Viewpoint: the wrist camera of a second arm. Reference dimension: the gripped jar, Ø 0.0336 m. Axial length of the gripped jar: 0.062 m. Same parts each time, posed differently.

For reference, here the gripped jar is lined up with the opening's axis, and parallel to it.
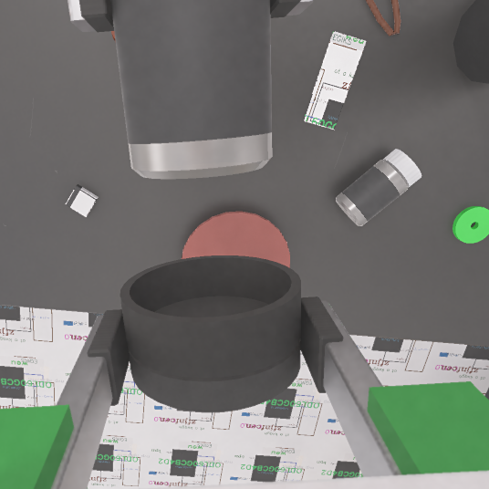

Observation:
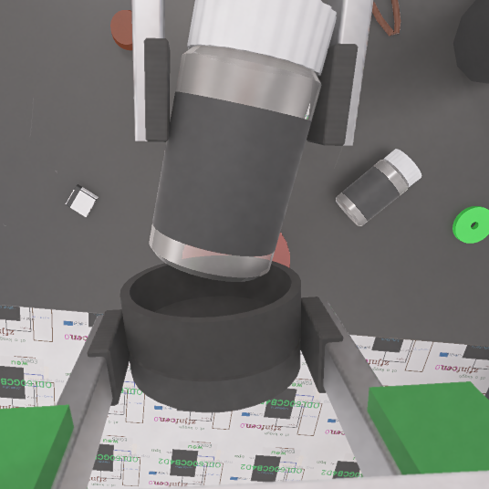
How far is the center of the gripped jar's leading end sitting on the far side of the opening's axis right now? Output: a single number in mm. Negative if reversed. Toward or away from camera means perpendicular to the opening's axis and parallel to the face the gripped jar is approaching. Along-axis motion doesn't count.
6.6
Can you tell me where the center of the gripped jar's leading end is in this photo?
(208, 259)

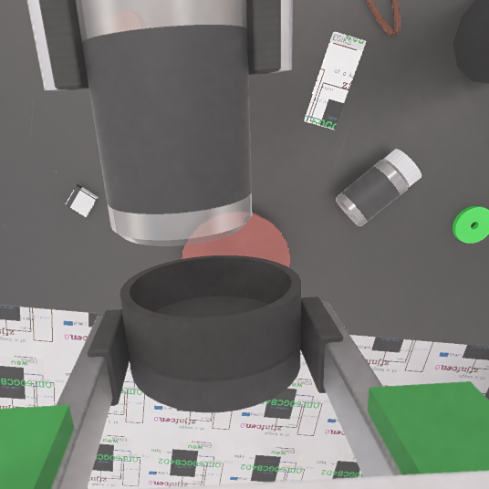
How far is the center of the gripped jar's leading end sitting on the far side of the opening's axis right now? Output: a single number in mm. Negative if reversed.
-4.5
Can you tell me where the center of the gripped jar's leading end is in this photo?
(182, 225)

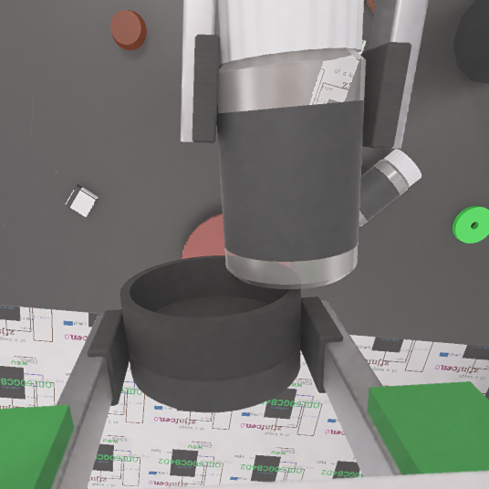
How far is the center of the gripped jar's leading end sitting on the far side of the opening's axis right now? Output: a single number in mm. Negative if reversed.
4.2
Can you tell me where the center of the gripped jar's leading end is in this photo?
(289, 268)

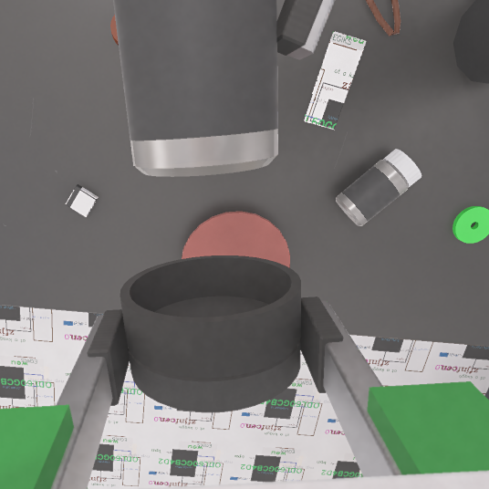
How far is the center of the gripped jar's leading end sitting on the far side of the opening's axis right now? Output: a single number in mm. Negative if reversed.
-2.6
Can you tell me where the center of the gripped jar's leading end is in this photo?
(205, 167)
